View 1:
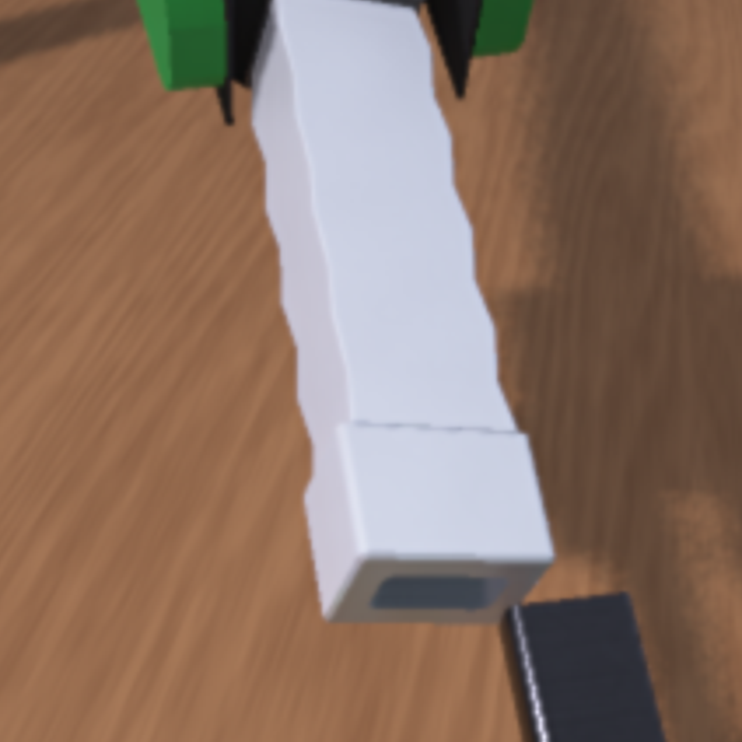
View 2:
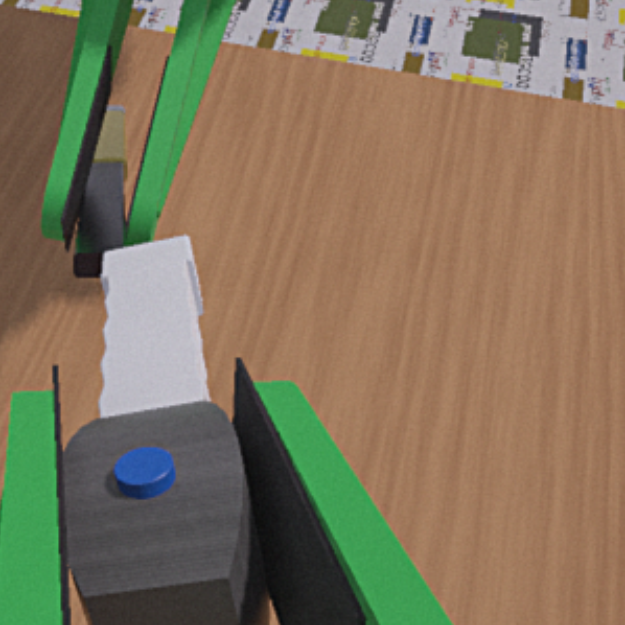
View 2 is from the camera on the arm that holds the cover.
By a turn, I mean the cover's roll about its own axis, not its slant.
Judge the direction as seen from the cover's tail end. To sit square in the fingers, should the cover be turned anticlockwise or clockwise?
clockwise
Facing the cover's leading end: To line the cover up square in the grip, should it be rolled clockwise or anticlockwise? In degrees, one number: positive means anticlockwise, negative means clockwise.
13
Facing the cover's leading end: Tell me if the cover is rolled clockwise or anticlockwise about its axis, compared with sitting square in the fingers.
clockwise
